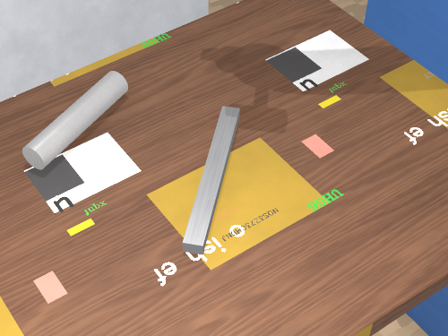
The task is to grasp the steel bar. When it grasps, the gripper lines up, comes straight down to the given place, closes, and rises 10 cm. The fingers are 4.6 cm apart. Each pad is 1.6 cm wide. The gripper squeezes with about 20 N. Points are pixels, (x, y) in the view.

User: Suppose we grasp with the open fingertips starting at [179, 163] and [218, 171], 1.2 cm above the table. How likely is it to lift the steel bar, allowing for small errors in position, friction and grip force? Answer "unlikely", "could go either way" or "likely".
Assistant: unlikely
